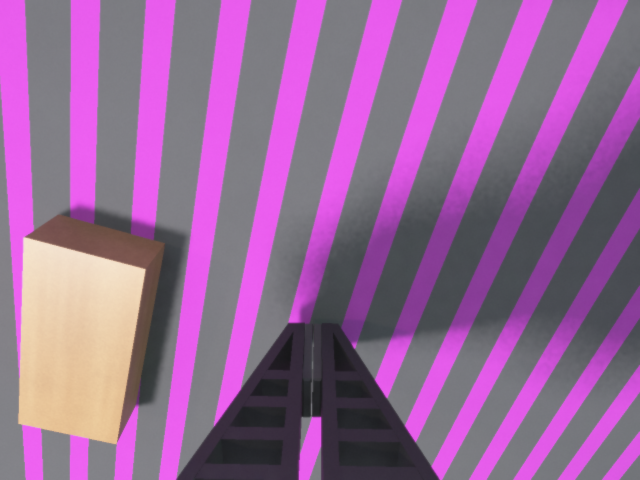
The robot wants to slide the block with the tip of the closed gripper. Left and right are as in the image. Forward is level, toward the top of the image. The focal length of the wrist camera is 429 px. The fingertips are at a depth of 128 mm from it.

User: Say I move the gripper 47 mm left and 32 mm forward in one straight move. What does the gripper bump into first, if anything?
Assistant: The block

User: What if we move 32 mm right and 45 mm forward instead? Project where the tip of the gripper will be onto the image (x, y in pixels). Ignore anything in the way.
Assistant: [438, 197]
